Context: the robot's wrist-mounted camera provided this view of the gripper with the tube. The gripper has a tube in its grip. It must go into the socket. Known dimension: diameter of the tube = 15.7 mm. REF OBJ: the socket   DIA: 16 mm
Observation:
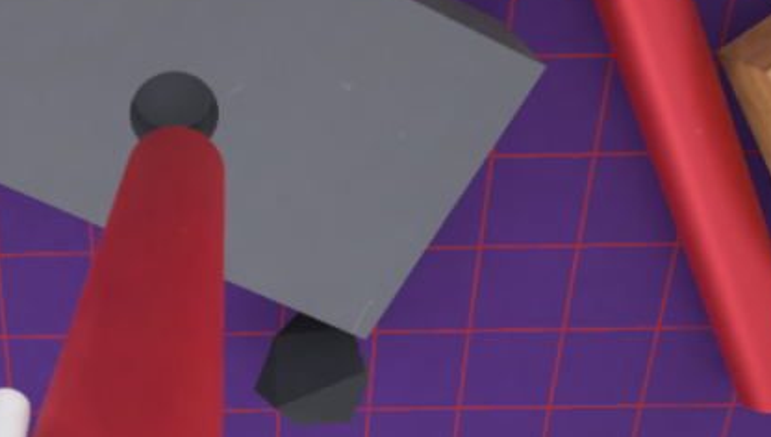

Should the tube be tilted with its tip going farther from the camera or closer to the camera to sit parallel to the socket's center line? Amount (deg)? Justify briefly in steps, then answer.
Tip at (175,175)
50 mm back along its center line: (156,281)
If it were straight, that would be at (179,338)
The difference has a component of 54.3 px closer to the camera
At about 7.4 px/mm, that's 54.3 / 7.4 = 7.3 mm
Its tail end leans asin(7.3 / 50) = 8° that way, so its tip points farther from the camera
Final answer: Closer, 8 degrees
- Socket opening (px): (174,114)
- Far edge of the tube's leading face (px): (176,222)
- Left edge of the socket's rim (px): (129,116)
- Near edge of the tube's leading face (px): (174,126)
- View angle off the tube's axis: 14 degrees
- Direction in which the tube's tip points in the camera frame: [0.08, -0.35, 0.93]
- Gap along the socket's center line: 27.9 mm
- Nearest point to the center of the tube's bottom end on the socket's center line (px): (175,175)
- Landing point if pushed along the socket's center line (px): (173,114)
